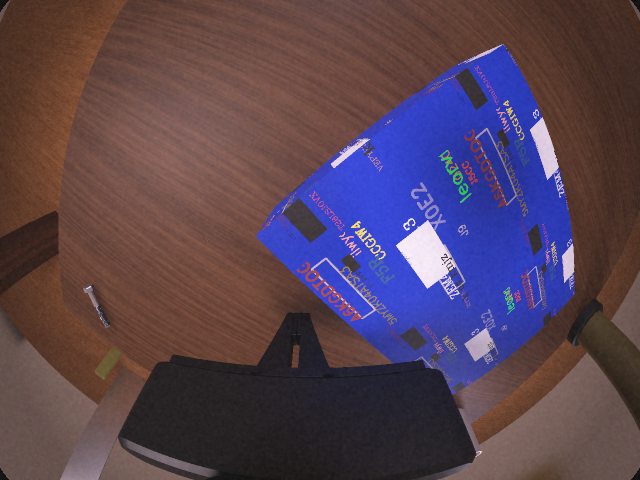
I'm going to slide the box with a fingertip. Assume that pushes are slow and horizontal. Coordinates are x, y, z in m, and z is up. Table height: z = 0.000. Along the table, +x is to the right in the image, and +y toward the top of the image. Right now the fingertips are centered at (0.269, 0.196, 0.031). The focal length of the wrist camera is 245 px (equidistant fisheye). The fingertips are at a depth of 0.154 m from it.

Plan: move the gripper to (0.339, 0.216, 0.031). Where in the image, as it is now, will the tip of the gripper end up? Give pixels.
(408, 290)

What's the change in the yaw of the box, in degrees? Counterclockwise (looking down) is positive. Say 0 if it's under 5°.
0

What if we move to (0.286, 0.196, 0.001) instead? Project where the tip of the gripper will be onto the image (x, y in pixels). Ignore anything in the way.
(323, 292)

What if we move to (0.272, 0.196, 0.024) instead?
(304, 311)

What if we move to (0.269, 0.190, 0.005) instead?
(301, 302)

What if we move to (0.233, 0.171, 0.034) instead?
(251, 345)

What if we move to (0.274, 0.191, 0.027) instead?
(306, 319)

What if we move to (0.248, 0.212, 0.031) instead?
(264, 297)

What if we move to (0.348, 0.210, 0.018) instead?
(412, 286)
